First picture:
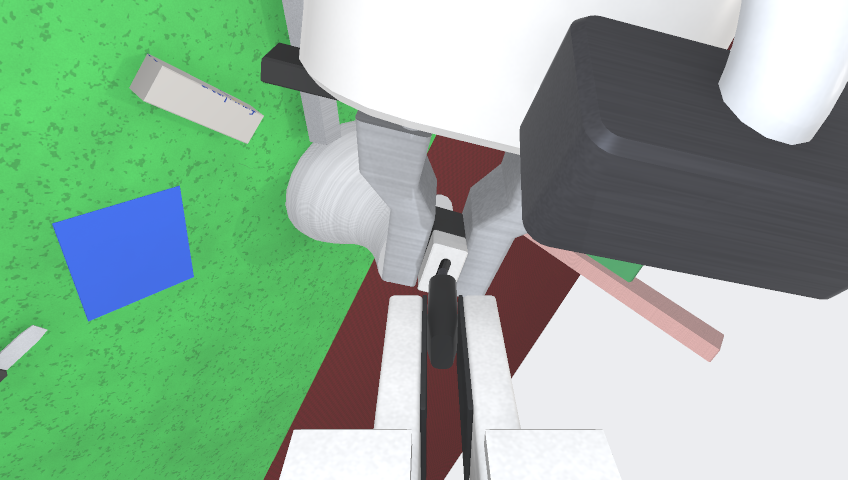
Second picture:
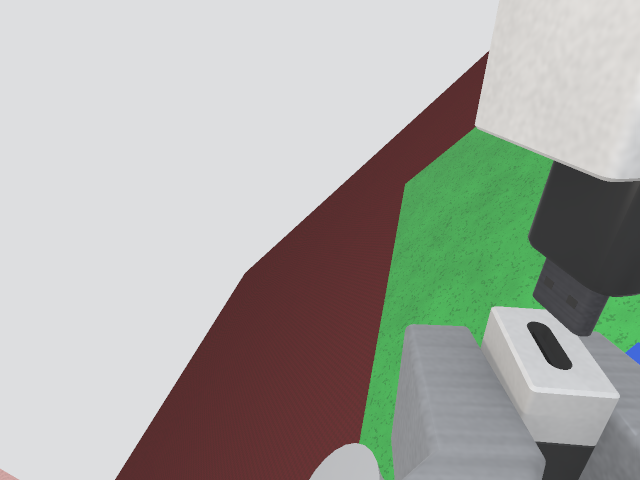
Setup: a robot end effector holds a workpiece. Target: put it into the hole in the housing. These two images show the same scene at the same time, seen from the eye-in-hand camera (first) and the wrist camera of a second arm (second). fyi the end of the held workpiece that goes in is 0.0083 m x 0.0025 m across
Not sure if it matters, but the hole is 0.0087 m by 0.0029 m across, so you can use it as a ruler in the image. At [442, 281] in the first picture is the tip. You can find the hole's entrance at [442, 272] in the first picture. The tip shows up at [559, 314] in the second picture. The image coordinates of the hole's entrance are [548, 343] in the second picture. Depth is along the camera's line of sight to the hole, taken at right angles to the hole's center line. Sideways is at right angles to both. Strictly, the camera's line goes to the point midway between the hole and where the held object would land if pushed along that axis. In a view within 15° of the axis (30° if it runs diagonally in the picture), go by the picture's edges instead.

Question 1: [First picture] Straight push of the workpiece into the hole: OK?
No. Turn the workpiece 17° clockwise, as seen from its rear end. Then push it straight in.

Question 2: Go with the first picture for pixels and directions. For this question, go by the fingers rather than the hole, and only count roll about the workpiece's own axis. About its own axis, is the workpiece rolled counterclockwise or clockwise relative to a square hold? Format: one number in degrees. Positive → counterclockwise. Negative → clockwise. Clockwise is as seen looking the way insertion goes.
0
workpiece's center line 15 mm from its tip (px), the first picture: [442, 314]
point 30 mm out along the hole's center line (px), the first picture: [445, 345]
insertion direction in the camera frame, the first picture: [0.00, -0.49, 0.87]
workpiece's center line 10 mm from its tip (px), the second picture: [591, 239]
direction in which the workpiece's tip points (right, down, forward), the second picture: [-0.06, 0.87, 0.48]
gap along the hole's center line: 5 mm
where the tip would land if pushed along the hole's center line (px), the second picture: [548, 344]
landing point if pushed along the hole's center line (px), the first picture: [442, 272]
